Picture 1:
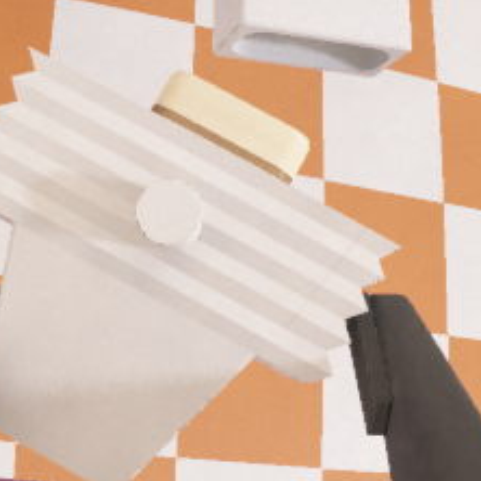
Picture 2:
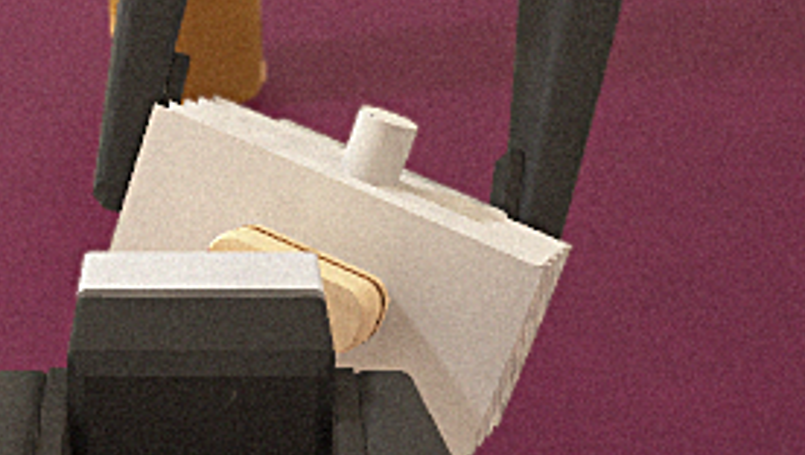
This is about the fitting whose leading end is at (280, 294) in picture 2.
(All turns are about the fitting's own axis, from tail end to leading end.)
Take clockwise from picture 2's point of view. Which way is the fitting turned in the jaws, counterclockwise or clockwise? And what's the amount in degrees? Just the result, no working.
clockwise, 2°
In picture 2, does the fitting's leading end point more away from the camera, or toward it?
toward
